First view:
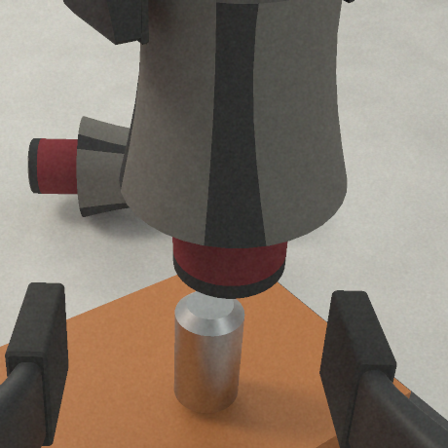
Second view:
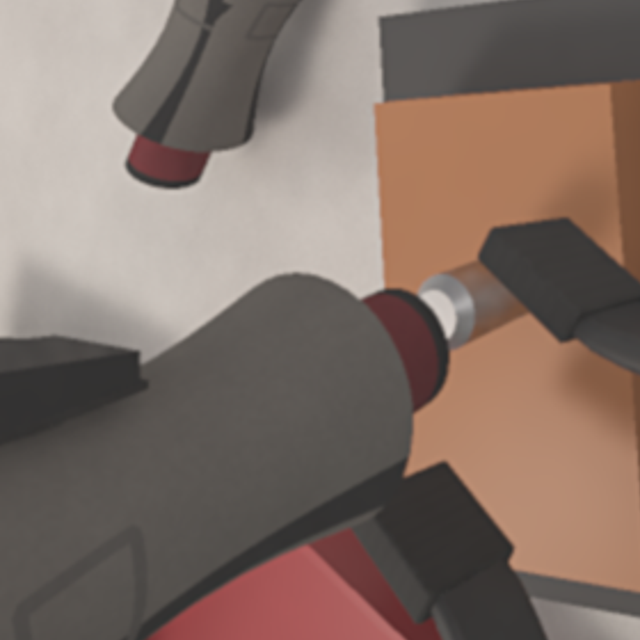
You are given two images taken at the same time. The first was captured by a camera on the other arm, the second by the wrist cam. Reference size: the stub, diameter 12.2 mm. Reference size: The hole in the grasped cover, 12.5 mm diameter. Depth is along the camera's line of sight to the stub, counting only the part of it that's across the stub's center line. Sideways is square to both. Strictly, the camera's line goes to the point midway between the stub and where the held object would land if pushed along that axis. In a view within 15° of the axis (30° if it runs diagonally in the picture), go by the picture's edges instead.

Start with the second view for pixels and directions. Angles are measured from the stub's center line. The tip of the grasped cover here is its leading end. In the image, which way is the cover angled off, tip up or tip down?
Tip up
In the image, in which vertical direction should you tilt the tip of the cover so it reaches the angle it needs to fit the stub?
Down
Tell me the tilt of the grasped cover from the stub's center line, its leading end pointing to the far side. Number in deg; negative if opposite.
1
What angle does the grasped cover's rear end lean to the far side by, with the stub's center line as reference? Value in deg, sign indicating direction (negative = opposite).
-1
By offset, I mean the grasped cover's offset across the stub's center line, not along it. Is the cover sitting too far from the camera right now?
No
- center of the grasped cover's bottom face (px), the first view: [229, 261]
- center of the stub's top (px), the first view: [210, 303]
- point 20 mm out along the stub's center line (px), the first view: [215, 205]
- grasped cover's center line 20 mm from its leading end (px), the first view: [233, 153]
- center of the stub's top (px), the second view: [435, 316]
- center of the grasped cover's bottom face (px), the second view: [400, 347]
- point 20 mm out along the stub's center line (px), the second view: [333, 360]
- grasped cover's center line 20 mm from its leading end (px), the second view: [285, 413]
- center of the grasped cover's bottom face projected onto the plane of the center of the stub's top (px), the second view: [460, 320]
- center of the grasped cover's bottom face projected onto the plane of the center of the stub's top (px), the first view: [224, 320]
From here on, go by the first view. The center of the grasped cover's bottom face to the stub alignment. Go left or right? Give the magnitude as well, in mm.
2.7 mm left
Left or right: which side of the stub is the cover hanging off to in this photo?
right
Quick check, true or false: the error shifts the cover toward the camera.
True
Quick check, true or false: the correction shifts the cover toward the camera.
False
